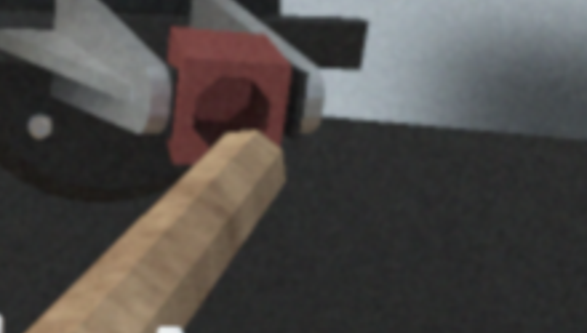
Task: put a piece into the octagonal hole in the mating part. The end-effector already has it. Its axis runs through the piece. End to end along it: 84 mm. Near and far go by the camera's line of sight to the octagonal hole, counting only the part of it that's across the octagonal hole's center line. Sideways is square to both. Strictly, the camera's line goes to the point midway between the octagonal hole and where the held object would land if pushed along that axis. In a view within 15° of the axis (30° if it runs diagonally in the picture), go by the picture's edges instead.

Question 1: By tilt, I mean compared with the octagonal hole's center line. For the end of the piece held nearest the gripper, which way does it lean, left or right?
left
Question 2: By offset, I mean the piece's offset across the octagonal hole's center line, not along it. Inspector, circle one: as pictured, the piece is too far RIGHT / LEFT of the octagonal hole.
Left
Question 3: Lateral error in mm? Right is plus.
-1.5 mm
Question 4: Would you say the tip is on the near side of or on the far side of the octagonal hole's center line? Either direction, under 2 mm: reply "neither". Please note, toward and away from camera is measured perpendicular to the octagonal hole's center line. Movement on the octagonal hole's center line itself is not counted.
neither
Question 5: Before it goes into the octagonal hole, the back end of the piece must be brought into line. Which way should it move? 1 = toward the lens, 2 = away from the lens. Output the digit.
2
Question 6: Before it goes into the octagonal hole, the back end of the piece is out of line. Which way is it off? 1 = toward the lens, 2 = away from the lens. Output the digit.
1
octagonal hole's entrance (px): (231, 115)
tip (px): (246, 169)
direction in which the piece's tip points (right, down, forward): [0.30, -0.39, 0.87]
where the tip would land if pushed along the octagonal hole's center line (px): (223, 121)
